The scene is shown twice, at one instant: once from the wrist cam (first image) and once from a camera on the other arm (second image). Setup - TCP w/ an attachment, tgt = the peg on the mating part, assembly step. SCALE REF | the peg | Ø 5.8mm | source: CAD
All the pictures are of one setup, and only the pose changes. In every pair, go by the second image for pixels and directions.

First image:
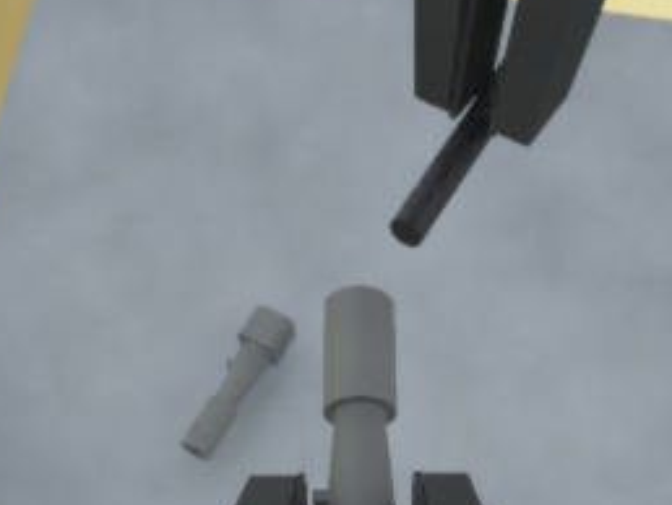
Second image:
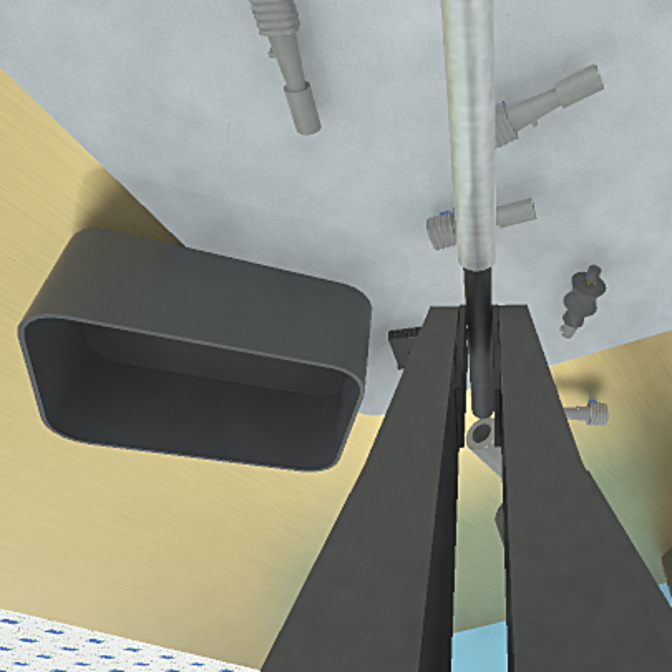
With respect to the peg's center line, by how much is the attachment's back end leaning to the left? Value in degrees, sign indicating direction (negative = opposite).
-30
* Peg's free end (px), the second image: [482, 410]
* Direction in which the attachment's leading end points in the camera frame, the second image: [-0.52, -0.58, -0.63]

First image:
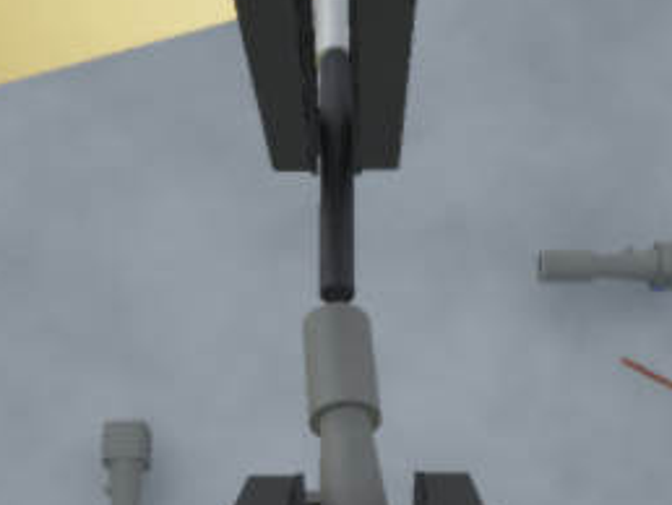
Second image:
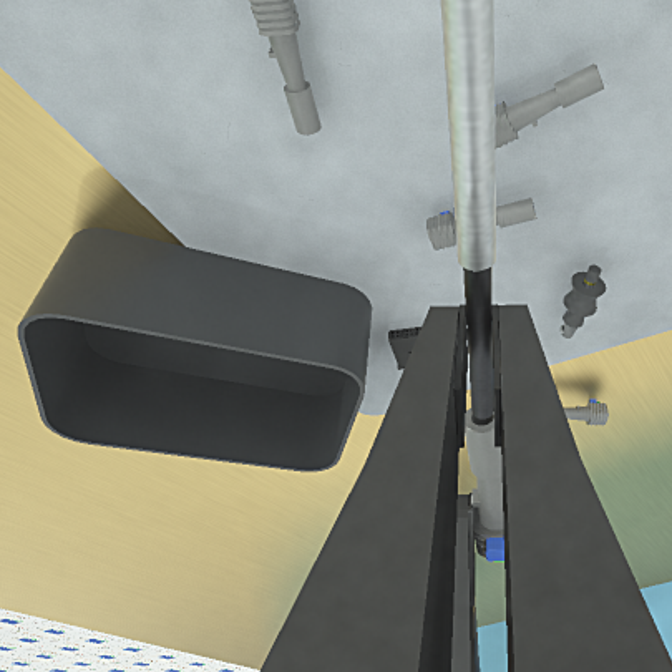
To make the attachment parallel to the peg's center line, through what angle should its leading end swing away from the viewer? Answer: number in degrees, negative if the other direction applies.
-8
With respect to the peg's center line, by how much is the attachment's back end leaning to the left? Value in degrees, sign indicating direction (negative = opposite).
-4
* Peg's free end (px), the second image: [482, 410]
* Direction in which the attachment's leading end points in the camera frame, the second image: [-0.09, -0.78, -0.62]

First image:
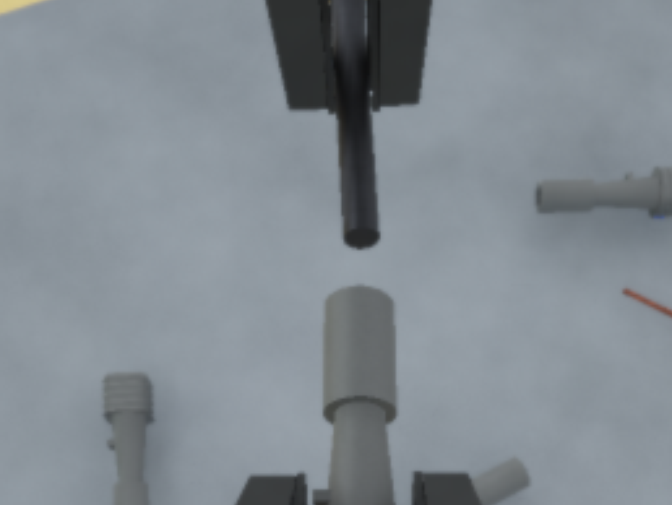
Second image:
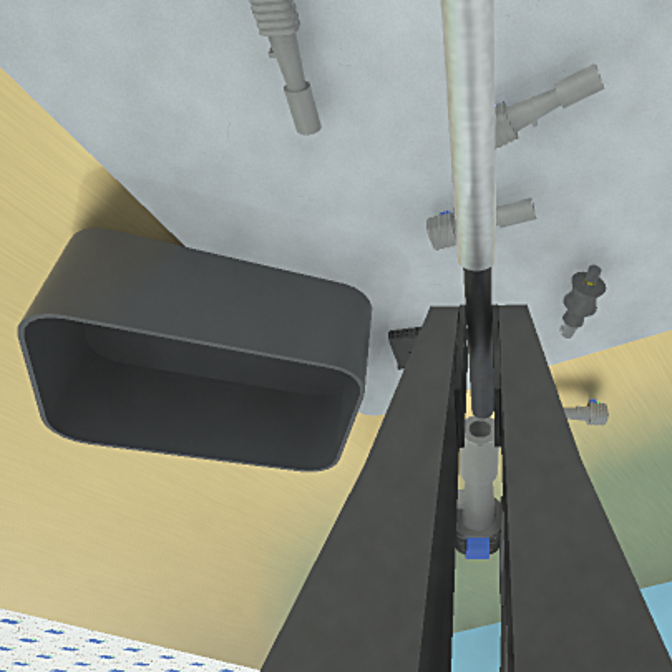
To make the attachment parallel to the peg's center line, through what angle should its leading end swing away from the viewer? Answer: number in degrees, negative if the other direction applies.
-4
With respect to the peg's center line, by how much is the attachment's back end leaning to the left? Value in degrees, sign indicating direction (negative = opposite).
3
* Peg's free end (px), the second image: [482, 410]
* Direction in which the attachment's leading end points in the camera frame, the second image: [0.03, -0.73, -0.68]
